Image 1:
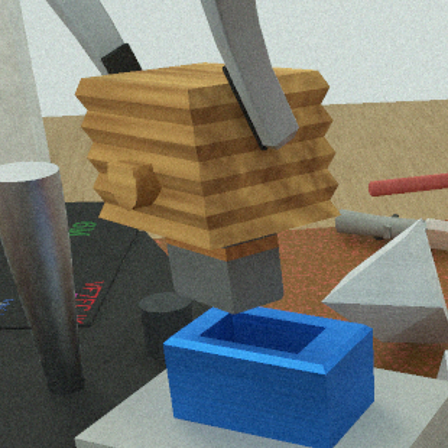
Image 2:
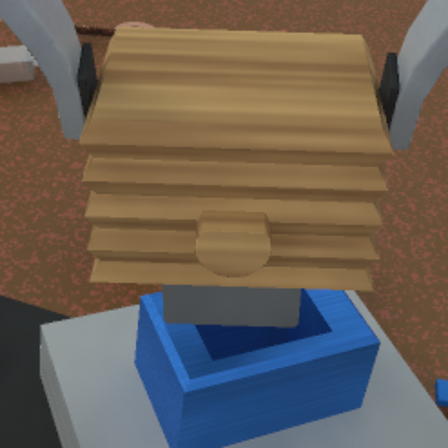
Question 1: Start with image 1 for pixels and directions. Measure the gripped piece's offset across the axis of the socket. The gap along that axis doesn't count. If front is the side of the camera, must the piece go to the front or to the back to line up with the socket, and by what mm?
To the front, 3.7 mm.

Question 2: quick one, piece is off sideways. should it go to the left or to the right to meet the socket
to the right

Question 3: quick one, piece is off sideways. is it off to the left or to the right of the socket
to the left

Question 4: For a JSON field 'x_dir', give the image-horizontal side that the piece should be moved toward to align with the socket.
right

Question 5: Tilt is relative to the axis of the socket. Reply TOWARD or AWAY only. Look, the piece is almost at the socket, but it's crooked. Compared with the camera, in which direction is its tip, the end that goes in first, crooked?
TOWARD

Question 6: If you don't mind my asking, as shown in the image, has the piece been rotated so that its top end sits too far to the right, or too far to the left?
Its top end sits 2° too far to the left.
